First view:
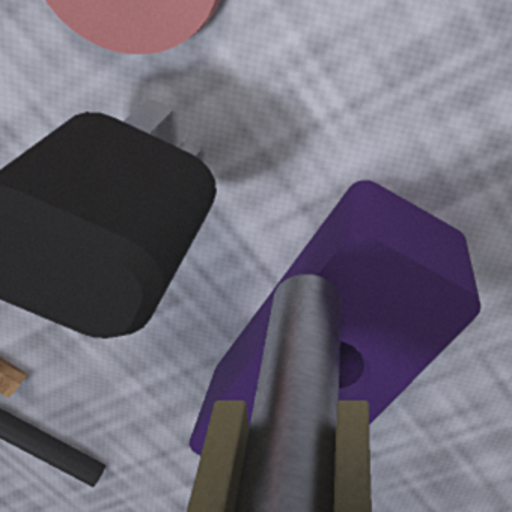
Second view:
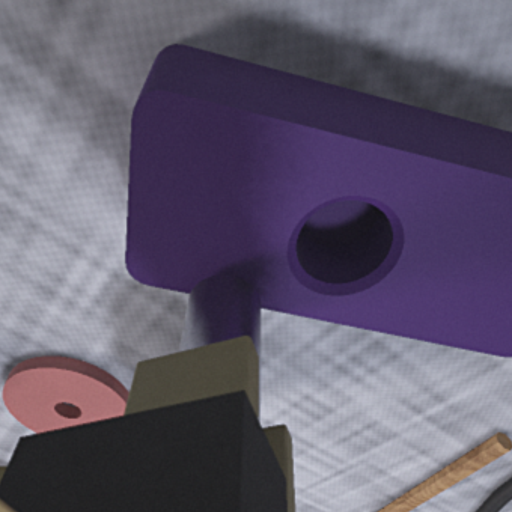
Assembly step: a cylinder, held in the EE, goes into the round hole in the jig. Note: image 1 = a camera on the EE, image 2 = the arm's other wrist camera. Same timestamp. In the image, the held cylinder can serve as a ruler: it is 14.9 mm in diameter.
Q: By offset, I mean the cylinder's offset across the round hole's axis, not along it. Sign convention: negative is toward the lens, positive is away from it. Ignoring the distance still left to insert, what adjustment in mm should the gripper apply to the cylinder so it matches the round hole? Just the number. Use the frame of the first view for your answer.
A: 24
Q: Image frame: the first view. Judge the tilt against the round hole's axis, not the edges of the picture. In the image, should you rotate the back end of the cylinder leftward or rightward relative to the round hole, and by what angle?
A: Leftward, 4°
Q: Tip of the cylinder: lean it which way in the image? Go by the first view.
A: Right
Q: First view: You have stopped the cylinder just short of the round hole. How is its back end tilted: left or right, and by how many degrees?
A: Right, 4°
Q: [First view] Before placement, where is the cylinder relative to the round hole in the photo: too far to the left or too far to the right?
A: It's too far to the left.
